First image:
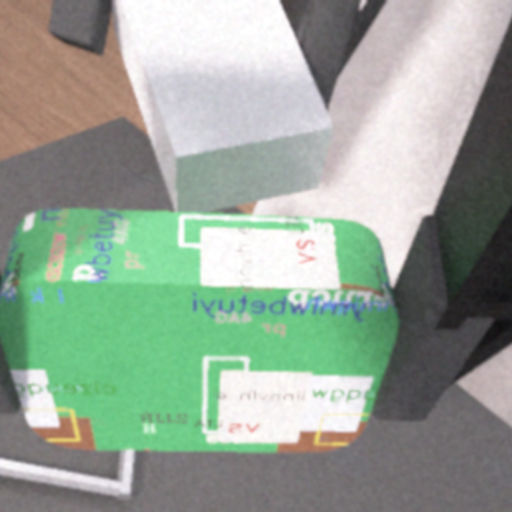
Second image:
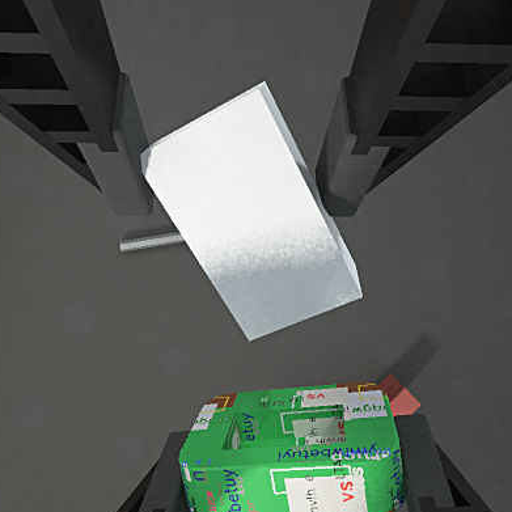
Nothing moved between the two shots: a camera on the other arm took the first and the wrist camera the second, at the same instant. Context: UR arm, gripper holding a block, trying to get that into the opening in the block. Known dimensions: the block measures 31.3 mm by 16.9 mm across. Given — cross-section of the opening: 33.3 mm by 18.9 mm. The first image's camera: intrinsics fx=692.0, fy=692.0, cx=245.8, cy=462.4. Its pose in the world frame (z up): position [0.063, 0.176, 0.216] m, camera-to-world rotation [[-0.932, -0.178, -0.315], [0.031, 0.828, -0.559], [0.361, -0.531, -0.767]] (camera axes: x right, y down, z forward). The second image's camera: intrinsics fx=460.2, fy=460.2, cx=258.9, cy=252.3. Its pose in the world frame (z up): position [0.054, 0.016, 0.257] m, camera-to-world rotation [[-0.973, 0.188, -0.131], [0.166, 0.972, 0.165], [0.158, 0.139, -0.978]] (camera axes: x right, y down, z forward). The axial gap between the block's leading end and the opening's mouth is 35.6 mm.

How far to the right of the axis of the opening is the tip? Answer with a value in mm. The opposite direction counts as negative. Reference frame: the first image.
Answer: 11
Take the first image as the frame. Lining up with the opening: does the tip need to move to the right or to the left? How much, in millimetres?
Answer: 11 mm left
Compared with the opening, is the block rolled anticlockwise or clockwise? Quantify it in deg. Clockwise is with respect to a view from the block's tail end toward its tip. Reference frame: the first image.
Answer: 2° clockwise
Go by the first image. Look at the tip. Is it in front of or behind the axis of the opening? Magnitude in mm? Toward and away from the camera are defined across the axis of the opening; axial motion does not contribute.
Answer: 1 mm behind
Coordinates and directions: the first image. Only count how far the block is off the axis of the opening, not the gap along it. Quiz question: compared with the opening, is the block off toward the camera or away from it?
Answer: Away from it
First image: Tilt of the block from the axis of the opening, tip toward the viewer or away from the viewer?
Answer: Away
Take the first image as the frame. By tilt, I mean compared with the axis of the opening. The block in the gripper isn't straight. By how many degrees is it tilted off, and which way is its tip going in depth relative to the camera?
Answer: 15°, tip away from the camera
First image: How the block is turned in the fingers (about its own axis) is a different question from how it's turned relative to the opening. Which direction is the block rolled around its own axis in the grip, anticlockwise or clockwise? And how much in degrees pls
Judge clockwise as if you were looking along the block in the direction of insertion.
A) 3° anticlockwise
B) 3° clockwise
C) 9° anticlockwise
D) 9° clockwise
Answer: D
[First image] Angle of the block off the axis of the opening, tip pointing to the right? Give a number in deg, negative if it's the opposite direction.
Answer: 16
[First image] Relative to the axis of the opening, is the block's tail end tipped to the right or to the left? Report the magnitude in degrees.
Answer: 16° left
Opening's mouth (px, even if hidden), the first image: [197, 296]
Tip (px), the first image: [252, 174]
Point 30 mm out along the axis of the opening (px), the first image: [199, 188]
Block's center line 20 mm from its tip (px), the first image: [223, 98]
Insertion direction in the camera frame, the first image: [0.03, 0.83, -0.55]
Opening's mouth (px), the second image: [285, 426]
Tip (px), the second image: [303, 302]
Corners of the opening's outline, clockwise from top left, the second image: [234, 412], [343, 404], [345, 442], [221, 450]
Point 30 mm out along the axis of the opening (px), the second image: [268, 326]
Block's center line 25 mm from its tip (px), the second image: [260, 224]
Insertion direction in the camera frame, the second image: [0.16, 0.97, 0.17]
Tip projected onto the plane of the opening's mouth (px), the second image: [322, 423]
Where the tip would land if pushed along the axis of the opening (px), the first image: [259, 299]
